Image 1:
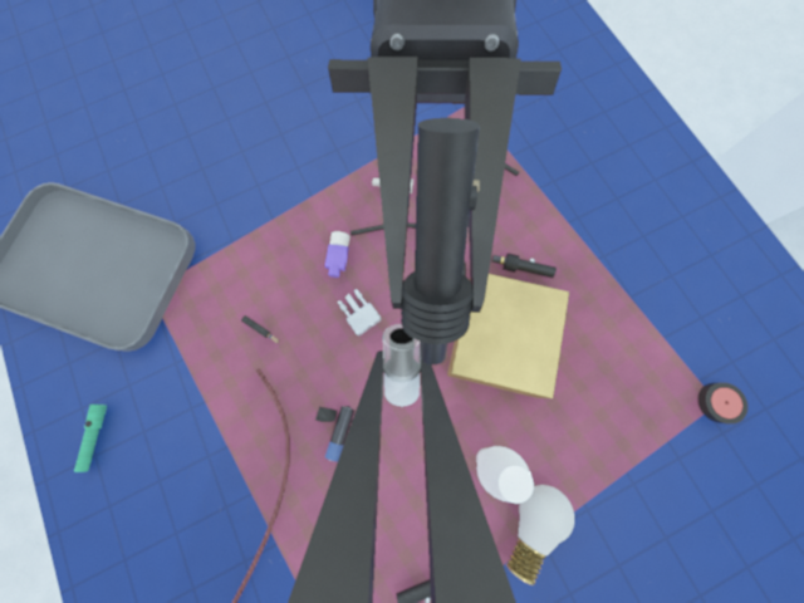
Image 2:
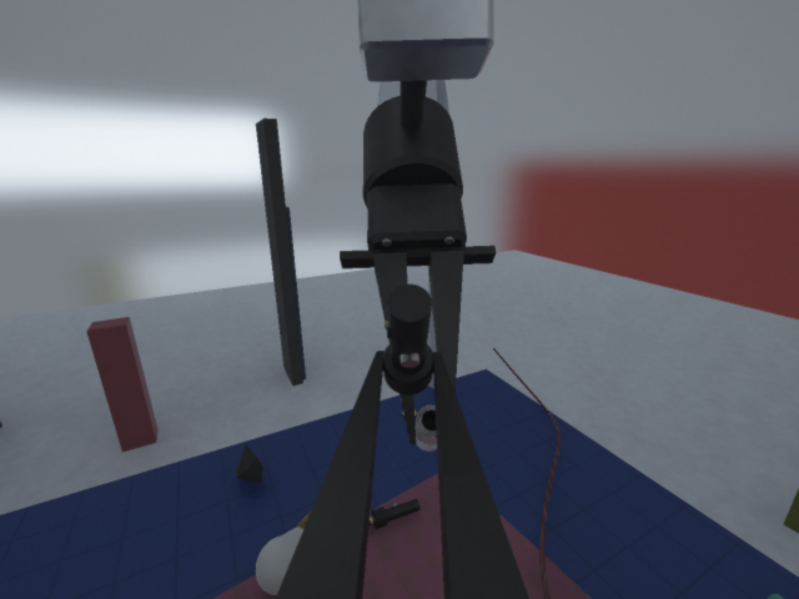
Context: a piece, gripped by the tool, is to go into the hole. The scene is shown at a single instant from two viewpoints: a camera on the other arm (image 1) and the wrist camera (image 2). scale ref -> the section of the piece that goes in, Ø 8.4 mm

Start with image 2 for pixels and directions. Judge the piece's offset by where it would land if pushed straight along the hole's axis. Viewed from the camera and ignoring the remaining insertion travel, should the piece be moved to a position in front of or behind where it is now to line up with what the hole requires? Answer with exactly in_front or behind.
in_front
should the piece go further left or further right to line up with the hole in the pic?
further right
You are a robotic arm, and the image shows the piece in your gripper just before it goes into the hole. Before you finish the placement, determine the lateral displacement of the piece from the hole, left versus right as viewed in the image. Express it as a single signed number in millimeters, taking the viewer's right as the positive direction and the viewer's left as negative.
-11.7 mm
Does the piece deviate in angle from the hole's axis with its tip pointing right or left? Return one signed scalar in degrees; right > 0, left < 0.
0
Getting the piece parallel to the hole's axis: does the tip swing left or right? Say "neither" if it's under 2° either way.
neither
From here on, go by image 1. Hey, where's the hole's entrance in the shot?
(401, 335)
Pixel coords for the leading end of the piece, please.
(432, 355)
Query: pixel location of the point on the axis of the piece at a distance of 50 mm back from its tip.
(443, 198)
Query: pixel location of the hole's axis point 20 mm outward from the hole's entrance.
(401, 288)
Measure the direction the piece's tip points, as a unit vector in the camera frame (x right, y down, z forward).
[0.00, 0.79, 0.61]
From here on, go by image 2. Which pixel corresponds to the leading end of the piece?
(407, 383)
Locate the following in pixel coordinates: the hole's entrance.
(432, 420)
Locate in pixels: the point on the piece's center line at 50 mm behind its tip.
(409, 328)
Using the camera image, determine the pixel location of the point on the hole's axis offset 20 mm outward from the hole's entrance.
(435, 406)
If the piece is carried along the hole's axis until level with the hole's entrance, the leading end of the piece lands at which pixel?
(407, 387)
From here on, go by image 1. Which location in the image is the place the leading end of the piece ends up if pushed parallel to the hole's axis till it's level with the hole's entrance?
(431, 367)
